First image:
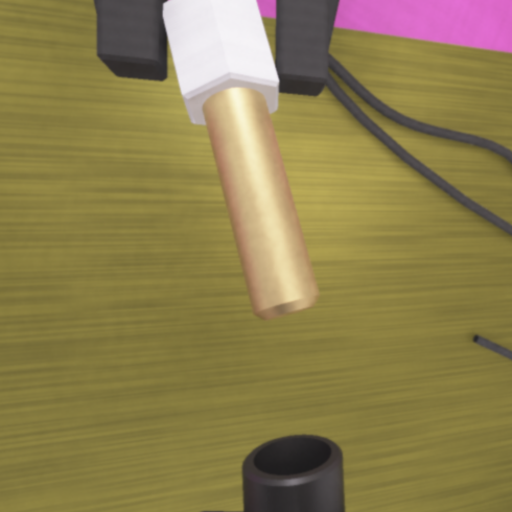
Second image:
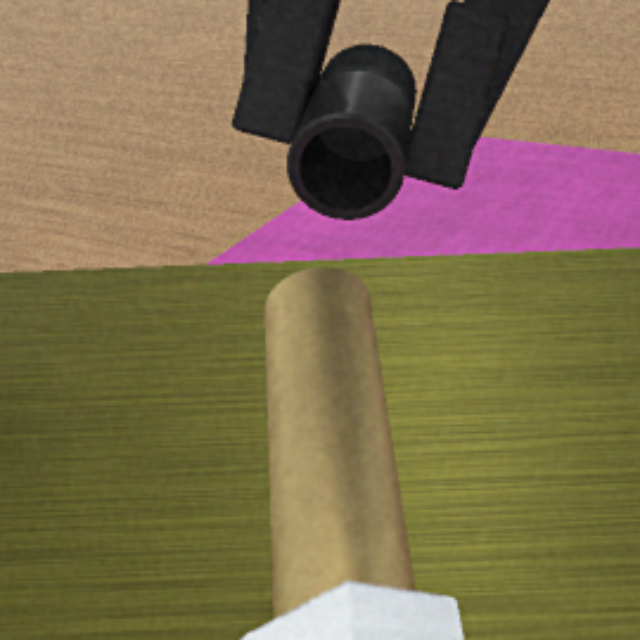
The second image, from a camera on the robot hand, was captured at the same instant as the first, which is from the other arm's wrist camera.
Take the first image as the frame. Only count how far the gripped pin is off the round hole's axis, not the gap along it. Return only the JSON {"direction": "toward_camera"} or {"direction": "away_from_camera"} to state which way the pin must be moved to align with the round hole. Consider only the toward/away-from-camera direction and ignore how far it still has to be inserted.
{"direction": "toward_camera"}
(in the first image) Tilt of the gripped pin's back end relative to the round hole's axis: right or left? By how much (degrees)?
12° left
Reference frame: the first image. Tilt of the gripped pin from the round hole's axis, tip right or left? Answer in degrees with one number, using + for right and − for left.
12
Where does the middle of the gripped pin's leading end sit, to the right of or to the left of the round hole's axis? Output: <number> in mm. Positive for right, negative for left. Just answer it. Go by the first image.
0.3
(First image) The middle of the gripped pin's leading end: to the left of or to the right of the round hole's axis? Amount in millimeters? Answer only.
0.3 mm right
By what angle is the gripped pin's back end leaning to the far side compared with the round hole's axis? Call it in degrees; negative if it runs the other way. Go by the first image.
12
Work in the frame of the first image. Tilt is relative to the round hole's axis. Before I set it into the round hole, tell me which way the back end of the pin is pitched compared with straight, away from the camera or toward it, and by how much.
Away from the camera by 12°
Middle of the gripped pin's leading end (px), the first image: (289, 313)
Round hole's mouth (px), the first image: (293, 454)
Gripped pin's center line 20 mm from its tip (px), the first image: (250, 166)
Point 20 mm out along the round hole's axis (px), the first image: (285, 279)
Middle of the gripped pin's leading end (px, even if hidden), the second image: (317, 297)
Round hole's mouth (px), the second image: (345, 169)
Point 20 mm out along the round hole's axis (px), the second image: (314, 277)
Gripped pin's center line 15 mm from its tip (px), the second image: (331, 447)
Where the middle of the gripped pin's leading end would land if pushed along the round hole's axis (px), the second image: (340, 212)
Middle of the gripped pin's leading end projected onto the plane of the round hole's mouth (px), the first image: (294, 437)
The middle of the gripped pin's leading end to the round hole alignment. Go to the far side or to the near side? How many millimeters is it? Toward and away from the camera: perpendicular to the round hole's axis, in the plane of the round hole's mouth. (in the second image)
4.6 mm to the near side
